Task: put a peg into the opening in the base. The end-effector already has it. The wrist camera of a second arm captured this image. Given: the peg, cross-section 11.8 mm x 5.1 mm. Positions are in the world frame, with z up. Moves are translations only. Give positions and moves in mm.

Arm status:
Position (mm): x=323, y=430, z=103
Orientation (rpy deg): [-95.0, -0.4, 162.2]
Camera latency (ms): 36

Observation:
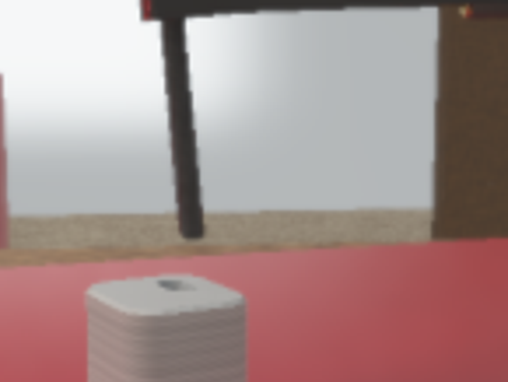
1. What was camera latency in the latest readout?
36 ms
